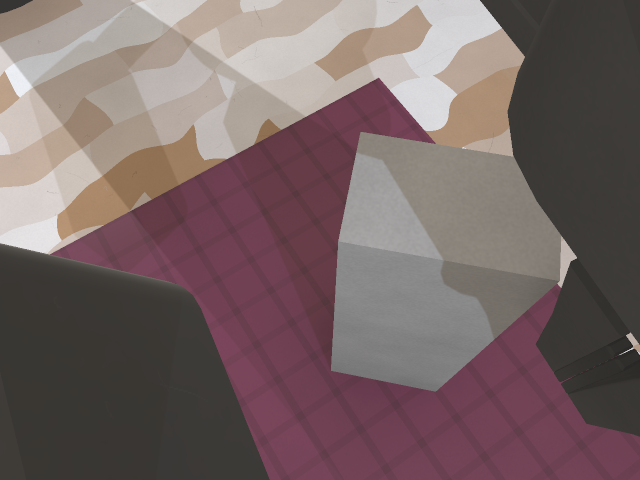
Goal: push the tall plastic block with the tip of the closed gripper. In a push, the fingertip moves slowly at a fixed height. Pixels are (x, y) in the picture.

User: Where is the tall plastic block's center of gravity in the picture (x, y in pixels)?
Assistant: (409, 301)

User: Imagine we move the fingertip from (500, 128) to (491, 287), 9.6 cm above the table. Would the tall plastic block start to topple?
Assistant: Yes
